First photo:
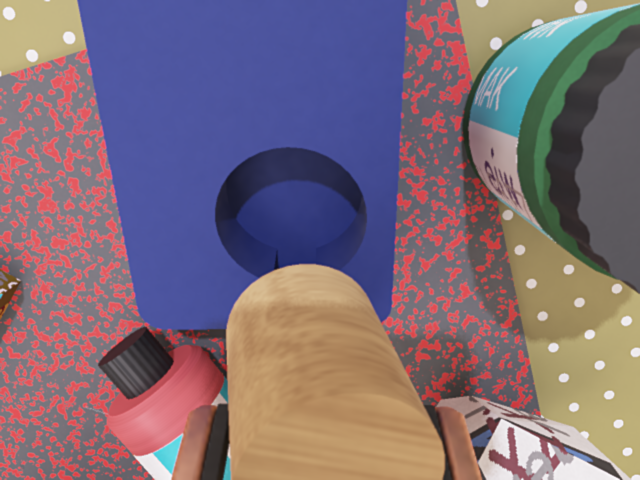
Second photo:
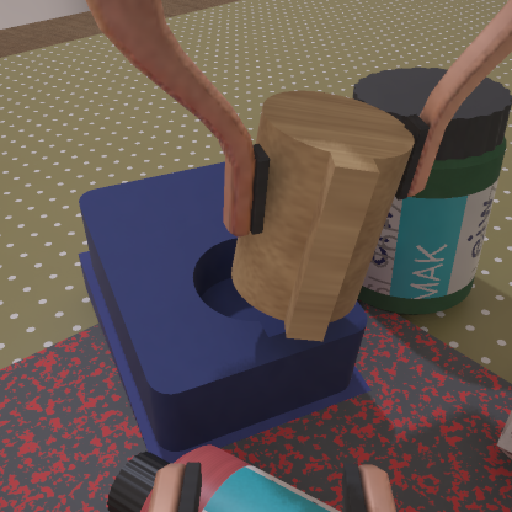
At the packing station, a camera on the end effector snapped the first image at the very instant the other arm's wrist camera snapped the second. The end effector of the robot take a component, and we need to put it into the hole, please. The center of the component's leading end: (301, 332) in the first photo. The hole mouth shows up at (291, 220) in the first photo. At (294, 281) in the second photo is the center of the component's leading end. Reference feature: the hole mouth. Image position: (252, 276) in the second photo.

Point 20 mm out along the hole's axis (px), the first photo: (285, 266)
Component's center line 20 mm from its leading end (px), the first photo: (317, 391)
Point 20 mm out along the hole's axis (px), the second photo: (255, 221)
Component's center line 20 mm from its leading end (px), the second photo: (313, 211)
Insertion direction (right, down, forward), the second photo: [-0.06, 0.68, 0.73]
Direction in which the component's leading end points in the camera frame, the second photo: [-0.18, 0.77, 0.61]
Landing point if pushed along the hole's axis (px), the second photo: (289, 321)
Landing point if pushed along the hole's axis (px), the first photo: (304, 292)
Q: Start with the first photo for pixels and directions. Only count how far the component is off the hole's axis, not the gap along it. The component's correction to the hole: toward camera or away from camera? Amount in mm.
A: Toward camera, 18.5 mm.
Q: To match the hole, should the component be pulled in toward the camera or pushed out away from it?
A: Pulled in
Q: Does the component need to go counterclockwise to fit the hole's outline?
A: Yes
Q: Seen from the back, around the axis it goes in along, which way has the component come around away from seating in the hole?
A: Clockwise
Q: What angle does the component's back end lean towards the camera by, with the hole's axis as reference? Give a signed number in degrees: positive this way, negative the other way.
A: 6
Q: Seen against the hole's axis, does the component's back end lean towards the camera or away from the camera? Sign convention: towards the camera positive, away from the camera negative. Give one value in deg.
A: 6
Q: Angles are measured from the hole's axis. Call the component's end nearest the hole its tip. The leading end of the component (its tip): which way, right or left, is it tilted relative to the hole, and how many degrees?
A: Left, 9°
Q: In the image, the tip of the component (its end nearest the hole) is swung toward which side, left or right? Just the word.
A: left
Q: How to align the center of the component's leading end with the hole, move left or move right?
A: Left
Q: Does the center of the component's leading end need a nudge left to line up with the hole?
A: Yes
